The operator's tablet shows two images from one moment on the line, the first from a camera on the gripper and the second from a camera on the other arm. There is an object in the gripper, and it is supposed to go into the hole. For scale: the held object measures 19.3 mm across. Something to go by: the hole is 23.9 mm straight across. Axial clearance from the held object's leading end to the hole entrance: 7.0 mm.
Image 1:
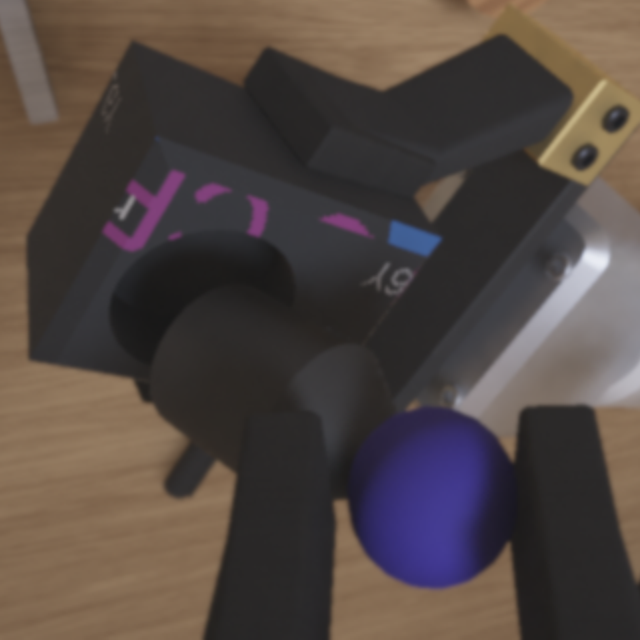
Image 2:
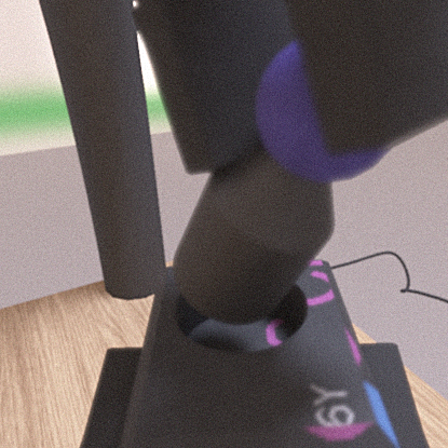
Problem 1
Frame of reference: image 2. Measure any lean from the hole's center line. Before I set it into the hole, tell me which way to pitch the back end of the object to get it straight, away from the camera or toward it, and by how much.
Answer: Away from the camera by 20°
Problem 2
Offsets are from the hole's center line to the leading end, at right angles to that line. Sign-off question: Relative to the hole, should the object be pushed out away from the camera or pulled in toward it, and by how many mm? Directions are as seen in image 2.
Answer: Out away from the camera, 1.0 mm
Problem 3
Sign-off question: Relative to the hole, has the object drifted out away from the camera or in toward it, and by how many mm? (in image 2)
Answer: In toward the camera, 1.0 mm
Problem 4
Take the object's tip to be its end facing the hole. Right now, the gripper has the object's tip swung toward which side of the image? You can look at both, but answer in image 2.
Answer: Left
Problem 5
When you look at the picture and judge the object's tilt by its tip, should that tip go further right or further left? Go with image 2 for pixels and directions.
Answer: The tip should go further right.
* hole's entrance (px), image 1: [206, 303]
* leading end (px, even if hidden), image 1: [214, 354]
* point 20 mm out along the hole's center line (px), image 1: [237, 420]
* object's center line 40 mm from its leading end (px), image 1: [470, 518]
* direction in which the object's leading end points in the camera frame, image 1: [-0.76, -0.28, 0.58]
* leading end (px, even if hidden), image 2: [227, 275]
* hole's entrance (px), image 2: [241, 304]
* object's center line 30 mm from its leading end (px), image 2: [308, 142]
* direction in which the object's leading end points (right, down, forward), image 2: [-0.39, 0.65, 0.65]
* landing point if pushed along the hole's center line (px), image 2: [229, 308]
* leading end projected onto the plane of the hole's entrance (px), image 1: [204, 317]
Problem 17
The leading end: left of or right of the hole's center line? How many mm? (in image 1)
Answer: left, 0.6 mm
